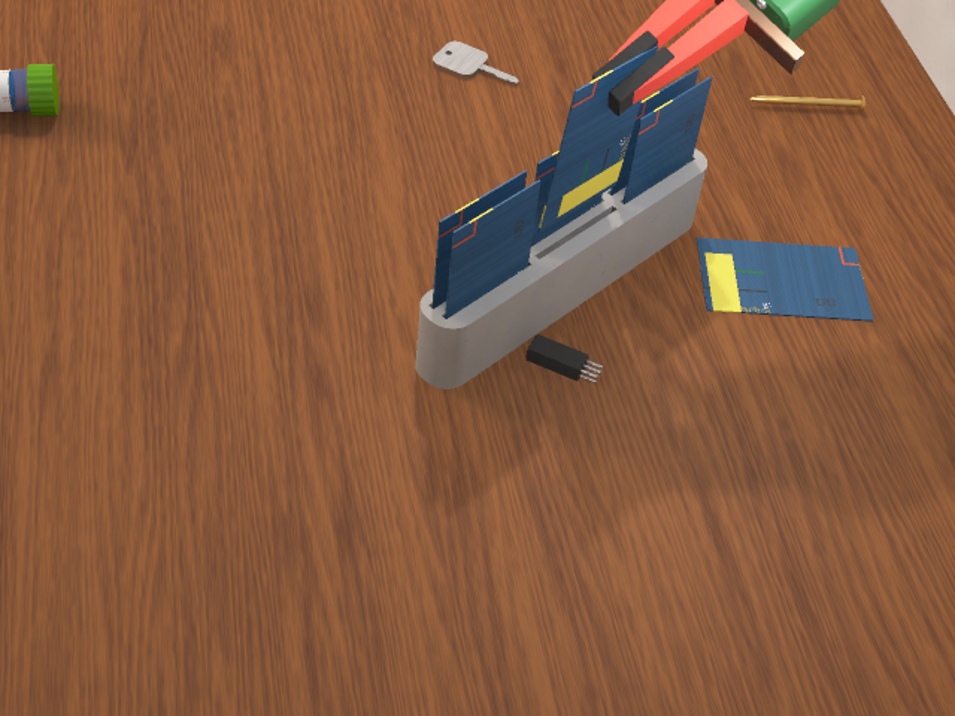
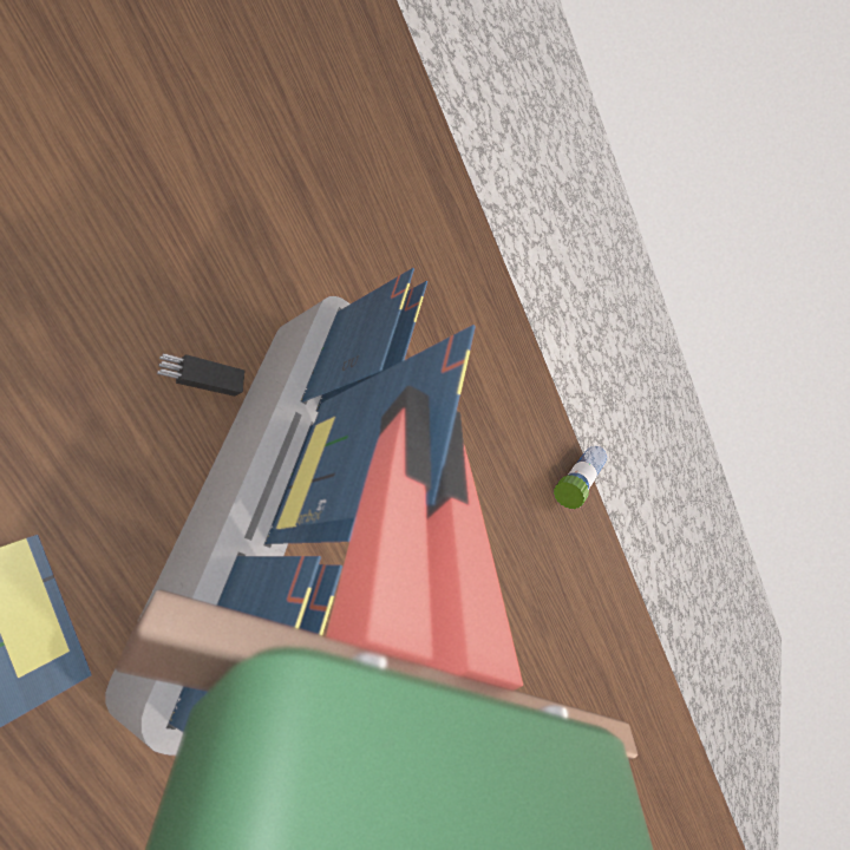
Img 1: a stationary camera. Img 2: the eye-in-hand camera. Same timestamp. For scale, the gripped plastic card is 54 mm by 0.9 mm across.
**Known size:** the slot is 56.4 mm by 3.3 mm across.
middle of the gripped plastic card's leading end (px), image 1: (577, 208)
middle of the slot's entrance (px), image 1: (576, 232)
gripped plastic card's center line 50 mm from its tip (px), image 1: (599, 129)
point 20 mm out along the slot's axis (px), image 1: (582, 200)
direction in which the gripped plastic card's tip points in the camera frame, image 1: [-0.15, 0.63, 0.77]
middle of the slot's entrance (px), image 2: (275, 471)
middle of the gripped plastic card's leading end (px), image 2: (299, 461)
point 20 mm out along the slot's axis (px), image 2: (302, 465)
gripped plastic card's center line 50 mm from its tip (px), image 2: (374, 434)
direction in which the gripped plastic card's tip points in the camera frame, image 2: [-0.65, 0.23, 0.72]
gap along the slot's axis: 16.2 mm
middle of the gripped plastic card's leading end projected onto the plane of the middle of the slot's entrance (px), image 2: (278, 467)
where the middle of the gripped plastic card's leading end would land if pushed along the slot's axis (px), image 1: (573, 233)
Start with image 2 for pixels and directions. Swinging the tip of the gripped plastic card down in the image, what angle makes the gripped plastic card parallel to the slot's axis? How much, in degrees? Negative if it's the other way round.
-3.0
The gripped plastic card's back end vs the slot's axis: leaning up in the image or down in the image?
up
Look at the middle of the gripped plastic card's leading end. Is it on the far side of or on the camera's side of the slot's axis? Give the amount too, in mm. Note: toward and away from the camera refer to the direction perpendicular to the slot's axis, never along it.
far side, 1.8 mm
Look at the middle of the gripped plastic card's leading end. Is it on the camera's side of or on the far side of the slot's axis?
far side
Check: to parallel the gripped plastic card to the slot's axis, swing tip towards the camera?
yes
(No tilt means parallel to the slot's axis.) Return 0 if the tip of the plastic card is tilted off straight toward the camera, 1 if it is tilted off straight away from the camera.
1
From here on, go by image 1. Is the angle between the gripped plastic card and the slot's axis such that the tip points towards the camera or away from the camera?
away
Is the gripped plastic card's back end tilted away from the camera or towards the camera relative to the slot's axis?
towards
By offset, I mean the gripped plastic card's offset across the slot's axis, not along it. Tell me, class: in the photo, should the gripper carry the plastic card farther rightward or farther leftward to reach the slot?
It should carry it farther rightward.
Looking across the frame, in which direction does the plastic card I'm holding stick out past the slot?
To the left.
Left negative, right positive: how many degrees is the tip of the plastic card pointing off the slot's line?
-4.3°
